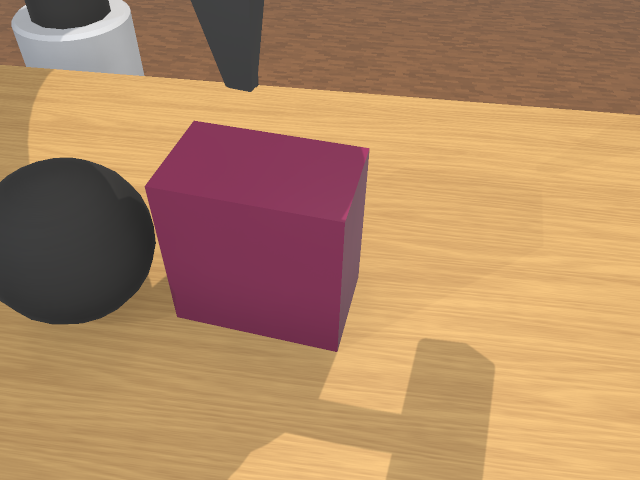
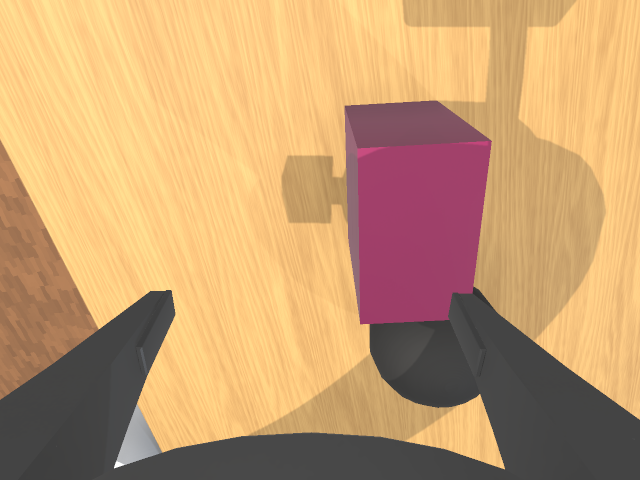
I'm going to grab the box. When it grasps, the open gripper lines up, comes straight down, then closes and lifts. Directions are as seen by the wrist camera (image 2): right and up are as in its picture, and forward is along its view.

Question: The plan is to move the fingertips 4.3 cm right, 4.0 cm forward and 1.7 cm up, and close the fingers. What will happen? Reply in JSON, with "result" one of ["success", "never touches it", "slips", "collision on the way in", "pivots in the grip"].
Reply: {"result": "success"}

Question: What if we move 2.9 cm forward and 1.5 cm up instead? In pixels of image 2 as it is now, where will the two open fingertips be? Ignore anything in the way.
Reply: [199, 250] and [427, 253]

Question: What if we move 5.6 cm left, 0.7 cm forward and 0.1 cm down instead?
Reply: [11, 301] and [274, 303]

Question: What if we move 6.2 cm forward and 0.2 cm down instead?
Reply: [219, 286] and [409, 287]

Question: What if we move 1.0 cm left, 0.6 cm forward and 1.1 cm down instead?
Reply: [148, 334] and [412, 336]

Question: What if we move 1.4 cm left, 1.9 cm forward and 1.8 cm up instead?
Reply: [153, 244] and [395, 246]

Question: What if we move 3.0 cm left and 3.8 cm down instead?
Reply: [79, 423] and [355, 424]

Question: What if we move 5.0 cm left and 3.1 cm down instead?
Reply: [12, 401] and [289, 403]
